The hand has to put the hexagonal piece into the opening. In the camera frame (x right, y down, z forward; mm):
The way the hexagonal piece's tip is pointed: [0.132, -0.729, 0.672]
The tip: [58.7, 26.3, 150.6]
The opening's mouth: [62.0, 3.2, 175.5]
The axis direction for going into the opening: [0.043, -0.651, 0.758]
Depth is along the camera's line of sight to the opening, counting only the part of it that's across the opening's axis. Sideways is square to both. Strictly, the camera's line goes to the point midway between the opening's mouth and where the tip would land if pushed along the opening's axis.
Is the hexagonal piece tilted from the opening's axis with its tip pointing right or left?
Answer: Right
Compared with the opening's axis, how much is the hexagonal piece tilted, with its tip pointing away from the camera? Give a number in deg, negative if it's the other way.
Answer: -4
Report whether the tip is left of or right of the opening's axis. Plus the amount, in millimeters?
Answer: 2.2 mm left
